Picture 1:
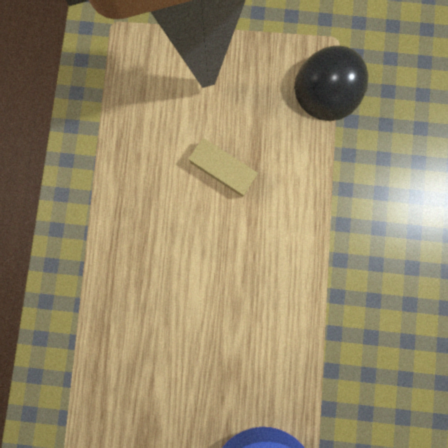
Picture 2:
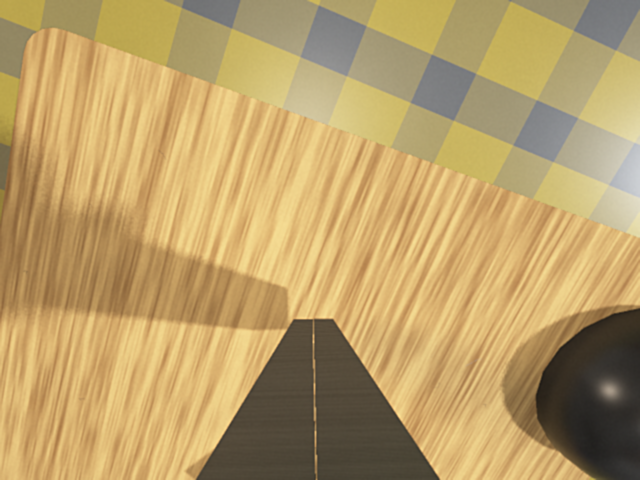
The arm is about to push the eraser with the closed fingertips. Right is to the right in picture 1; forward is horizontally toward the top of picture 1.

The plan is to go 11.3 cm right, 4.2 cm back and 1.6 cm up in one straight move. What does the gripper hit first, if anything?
Nothing
